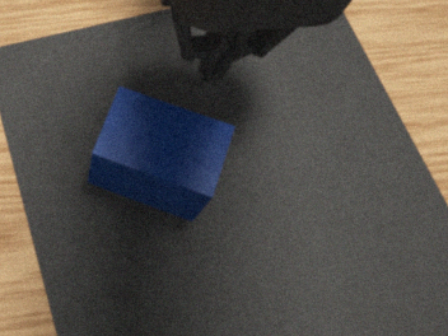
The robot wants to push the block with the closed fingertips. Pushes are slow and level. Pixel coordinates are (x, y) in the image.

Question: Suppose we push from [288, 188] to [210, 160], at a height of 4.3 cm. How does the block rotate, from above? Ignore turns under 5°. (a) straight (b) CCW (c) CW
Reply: a
